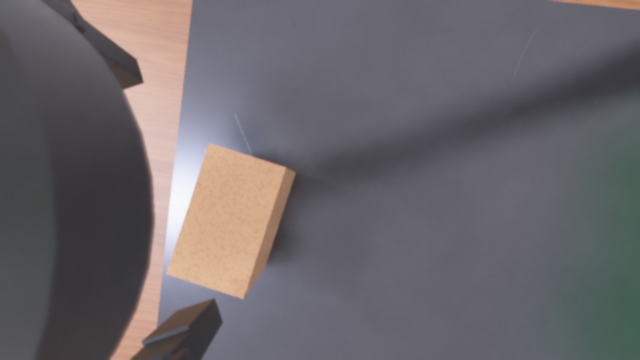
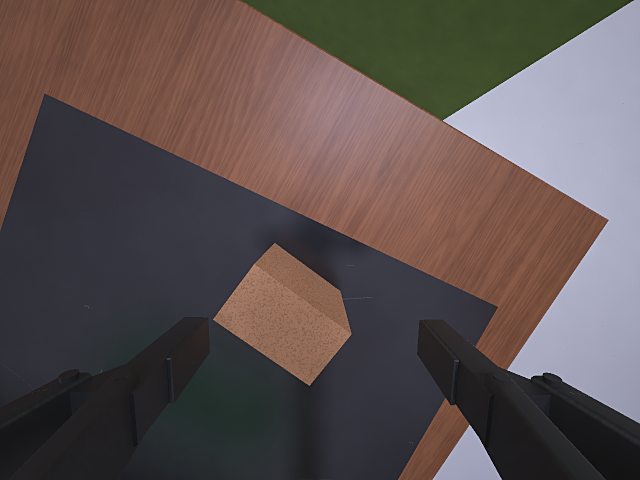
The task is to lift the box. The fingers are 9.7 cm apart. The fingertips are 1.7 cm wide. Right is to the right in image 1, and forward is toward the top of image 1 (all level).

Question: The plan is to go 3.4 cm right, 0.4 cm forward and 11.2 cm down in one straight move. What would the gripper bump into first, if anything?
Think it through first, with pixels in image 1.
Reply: Path of the gripper's tip: (160, 196) to (271, 185)
Height above the table: 12.0 cm to 0.9 cm
After 4.0 cm, a finger hits the box at (249, 279).
Answer: The box
